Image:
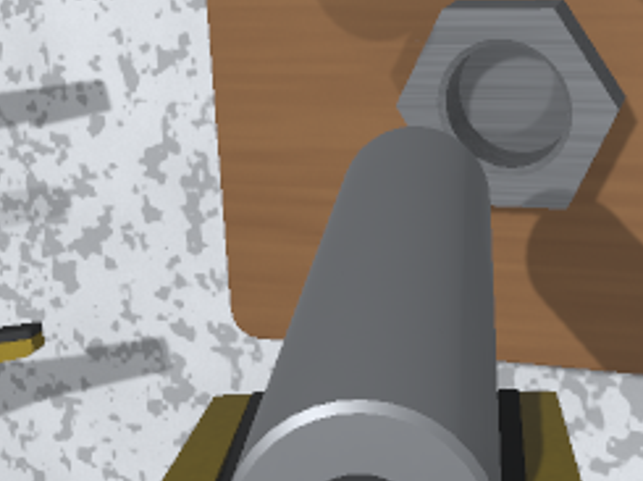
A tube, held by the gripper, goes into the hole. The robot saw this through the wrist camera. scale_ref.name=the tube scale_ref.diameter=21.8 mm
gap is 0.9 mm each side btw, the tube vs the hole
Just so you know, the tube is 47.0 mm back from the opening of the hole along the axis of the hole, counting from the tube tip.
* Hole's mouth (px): (503, 108)
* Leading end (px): (415, 200)
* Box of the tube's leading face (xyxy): [341, 126, 490, 273]
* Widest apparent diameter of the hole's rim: 128 px
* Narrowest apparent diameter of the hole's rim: 117 px
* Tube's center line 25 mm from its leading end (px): (404, 271)
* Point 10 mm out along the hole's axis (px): (489, 124)
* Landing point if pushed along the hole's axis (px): (498, 108)
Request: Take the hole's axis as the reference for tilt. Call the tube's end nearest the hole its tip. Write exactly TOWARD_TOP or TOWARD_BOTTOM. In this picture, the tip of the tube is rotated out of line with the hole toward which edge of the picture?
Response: TOWARD_BOTTOM
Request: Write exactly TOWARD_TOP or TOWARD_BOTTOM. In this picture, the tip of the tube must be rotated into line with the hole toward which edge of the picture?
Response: TOWARD_TOP
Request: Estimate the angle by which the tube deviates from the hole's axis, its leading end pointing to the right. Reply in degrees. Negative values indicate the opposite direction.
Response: -16
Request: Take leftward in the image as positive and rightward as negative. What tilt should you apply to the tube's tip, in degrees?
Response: -16°
